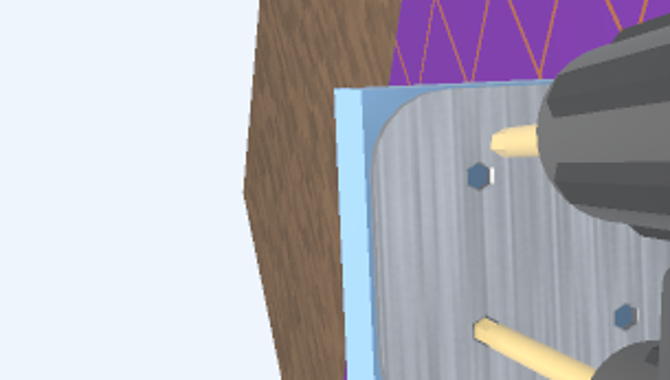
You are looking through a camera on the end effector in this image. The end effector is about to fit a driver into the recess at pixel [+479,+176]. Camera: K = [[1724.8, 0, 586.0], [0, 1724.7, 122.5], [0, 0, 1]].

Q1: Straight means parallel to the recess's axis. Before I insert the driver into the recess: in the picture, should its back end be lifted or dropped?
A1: Dropped

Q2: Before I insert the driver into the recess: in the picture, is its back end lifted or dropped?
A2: Lifted

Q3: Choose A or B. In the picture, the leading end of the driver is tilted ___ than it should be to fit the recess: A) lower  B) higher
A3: A

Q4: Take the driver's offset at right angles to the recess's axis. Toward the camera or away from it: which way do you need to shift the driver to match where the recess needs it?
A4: Away

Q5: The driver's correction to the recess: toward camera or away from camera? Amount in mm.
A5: Away from camera, 5.7 mm.

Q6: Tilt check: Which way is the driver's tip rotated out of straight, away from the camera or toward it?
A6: The tip is rotated 8° away from the camera.

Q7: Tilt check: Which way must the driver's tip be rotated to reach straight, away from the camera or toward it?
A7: The tip must be rotated 8° toward the camera.

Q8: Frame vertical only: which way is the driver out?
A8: Toward the top
